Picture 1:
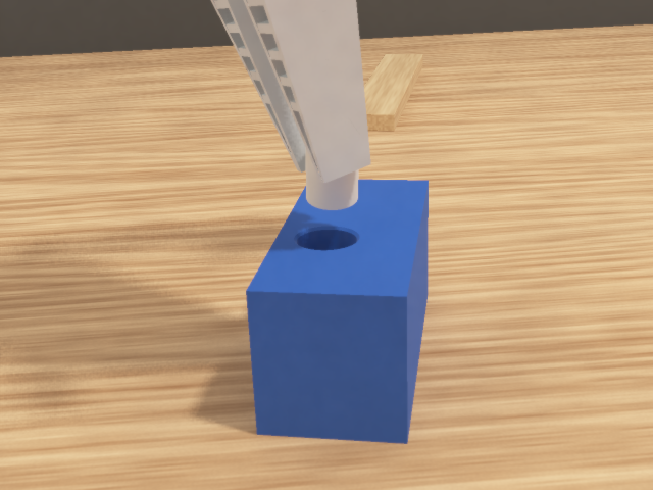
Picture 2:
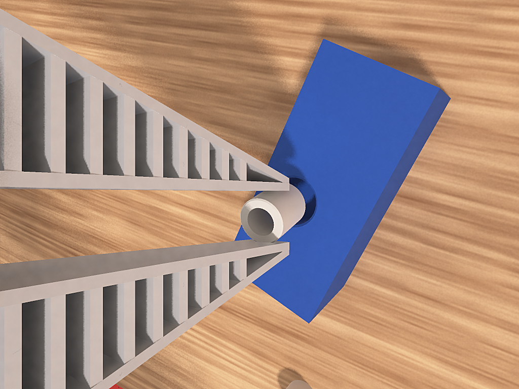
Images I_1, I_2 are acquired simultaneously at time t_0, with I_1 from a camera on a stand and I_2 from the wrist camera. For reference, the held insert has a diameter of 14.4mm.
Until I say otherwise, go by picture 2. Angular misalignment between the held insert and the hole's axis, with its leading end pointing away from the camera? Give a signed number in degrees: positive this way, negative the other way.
-5
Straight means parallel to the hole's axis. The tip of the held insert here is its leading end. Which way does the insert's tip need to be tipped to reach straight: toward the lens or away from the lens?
Away from the lens, by 5°.
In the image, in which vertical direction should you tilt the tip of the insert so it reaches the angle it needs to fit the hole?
Down
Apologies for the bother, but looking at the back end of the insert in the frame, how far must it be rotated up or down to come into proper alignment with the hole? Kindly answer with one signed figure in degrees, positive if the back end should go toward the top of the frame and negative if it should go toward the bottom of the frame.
+10°
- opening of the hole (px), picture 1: (326, 237)
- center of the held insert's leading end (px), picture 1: (332, 197)
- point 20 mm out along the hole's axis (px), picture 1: (324, 169)
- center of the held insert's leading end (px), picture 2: (285, 203)
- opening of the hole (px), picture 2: (292, 201)
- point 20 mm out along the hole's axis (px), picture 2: (266, 210)
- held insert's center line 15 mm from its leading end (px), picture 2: (263, 220)
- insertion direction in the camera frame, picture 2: [0.47, -0.13, 0.87]
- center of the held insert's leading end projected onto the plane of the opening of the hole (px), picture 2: (298, 198)
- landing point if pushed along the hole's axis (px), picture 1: (333, 235)
